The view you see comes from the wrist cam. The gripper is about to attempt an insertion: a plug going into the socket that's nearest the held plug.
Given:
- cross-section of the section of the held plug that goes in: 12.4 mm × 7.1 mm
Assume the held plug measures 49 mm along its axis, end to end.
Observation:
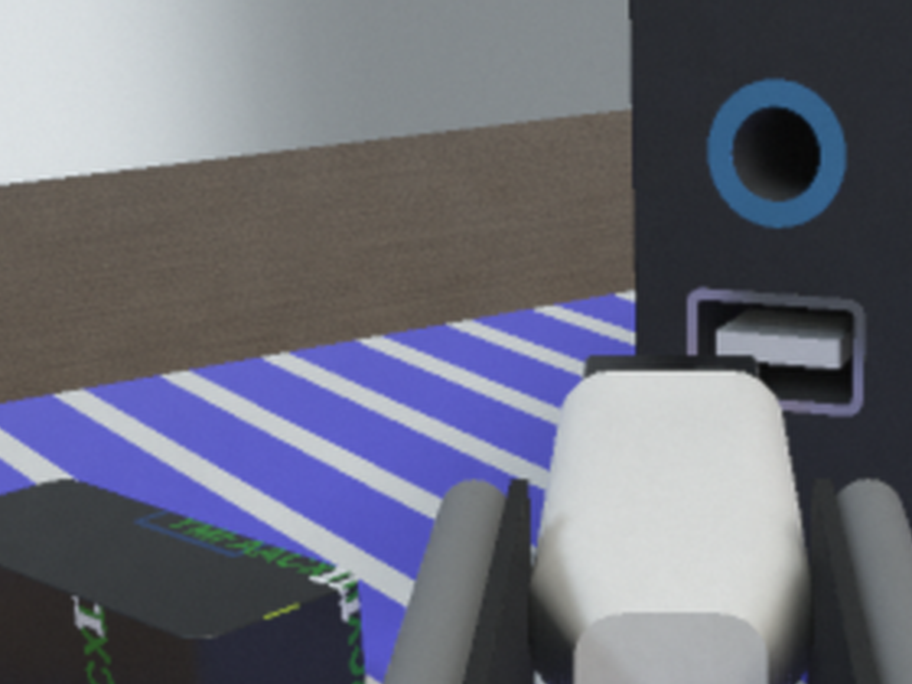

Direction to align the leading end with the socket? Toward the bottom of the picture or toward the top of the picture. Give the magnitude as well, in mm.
Up, 1 mm

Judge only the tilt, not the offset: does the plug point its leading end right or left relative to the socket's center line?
Left

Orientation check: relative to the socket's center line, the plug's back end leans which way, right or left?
Right

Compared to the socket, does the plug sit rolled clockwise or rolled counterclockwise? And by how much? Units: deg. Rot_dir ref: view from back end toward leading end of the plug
Clockwise, 0.6 deg

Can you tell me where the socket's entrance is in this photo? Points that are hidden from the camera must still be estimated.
[774, 352]

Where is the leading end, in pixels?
[670, 403]

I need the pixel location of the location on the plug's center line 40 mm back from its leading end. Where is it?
[670, 606]

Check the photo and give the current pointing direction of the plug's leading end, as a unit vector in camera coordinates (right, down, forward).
[0.00, -0.41, 0.91]

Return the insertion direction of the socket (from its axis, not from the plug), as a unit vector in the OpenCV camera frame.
[0.35, -0.39, 0.85]

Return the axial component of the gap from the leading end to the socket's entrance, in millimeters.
14 mm

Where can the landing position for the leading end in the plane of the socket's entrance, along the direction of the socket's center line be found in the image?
[732, 356]

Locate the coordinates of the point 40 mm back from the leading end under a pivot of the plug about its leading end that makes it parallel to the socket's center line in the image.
[419, 595]

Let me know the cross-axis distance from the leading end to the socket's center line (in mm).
3 mm
